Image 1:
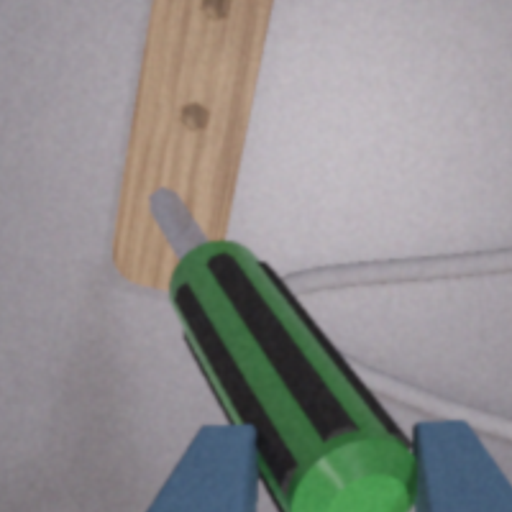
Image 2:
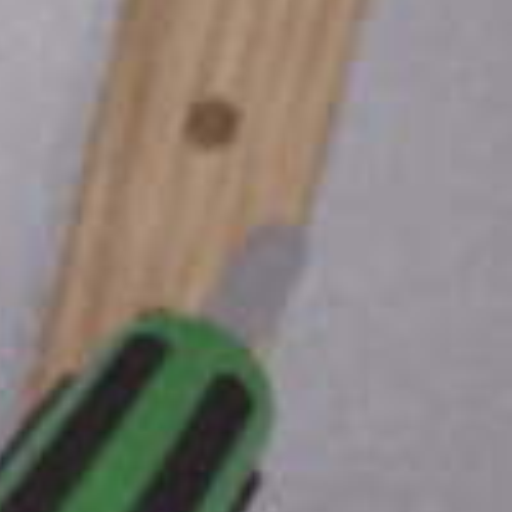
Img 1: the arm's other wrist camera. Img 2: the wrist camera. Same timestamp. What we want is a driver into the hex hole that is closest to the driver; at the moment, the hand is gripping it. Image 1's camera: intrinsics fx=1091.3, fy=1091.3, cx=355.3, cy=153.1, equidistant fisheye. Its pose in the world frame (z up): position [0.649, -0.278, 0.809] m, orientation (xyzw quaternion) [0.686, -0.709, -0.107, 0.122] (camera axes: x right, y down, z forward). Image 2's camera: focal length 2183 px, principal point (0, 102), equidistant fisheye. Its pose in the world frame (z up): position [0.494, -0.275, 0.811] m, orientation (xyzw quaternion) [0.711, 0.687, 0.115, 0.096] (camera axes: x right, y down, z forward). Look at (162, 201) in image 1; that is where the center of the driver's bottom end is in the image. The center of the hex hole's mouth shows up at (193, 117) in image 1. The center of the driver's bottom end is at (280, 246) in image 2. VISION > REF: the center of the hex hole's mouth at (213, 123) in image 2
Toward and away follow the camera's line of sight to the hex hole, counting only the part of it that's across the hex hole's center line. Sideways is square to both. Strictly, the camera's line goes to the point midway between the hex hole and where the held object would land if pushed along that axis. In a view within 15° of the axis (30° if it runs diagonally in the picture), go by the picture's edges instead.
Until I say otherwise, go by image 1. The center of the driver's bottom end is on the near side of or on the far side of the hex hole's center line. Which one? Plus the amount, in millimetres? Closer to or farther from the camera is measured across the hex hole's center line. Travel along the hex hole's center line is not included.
far side, 2.6 mm

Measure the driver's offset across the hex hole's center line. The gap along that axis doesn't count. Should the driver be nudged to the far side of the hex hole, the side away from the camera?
No

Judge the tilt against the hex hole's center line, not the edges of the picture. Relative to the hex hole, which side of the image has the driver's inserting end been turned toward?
Left

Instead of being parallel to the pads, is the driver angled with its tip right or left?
left

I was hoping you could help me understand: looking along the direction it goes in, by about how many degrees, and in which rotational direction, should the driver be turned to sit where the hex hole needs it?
13° clockwise

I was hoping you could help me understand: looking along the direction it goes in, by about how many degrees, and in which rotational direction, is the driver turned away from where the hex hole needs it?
13° counterclockwise
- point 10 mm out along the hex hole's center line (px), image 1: (188, 130)
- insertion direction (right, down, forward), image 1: [-0.03, -0.32, 0.95]
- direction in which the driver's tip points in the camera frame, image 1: [-0.38, -0.31, 0.87]
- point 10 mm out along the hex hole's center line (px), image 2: (224, 149)
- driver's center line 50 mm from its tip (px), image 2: (148, 451)
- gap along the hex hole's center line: 48.8 mm
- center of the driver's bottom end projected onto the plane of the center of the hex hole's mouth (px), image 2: (218, 103)
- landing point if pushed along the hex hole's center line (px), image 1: (191, 128)

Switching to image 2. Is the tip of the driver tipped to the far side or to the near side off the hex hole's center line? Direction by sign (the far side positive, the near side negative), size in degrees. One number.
9

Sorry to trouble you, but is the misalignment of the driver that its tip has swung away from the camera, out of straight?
Yes

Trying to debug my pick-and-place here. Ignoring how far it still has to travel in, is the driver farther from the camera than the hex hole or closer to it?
Closer

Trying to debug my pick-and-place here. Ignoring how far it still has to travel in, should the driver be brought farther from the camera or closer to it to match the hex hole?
Farther
